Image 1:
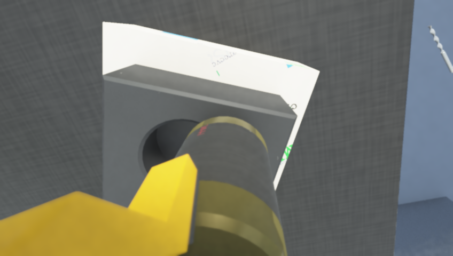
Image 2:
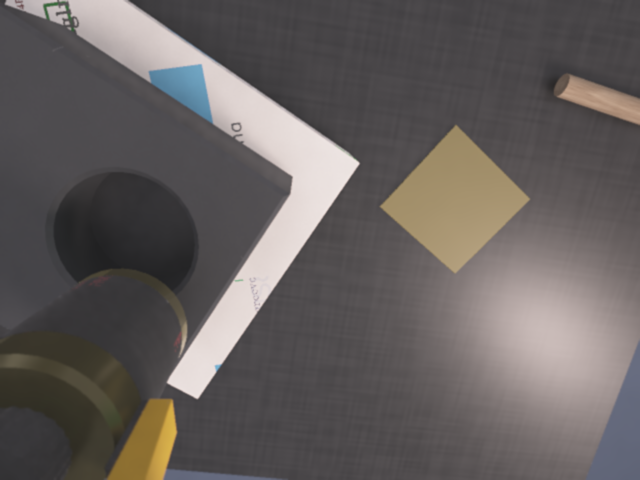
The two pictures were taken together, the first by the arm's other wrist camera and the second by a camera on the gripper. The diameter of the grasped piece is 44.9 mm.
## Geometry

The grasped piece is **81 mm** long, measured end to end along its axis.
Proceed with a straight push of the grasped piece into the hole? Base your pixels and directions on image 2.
Not yet. Tilt the grasped piece's back end 2.5 degrees left and 3.8 degrees down in the image, pivoting on its leading end. Shift the grasped piece 28 mm up in the image. Then slide it straight in.
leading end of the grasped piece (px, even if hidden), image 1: x=225, y=154
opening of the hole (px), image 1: x=184, y=162
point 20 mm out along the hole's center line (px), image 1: x=178, y=182
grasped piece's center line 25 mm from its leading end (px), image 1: x=220, y=182
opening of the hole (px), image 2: x=122, y=242
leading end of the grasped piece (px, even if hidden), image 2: x=126, y=325
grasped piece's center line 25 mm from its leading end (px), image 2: x=99, y=357
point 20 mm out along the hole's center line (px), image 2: x=100, y=259
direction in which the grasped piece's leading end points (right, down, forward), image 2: [-0.08, -0.22, 0.97]
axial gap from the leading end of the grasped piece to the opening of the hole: 13 mm
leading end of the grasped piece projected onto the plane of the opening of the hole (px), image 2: x=138, y=310
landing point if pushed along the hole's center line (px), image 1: x=225, y=143
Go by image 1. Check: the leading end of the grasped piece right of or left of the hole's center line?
right
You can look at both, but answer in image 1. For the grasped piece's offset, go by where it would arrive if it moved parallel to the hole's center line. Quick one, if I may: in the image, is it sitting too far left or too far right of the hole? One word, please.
right
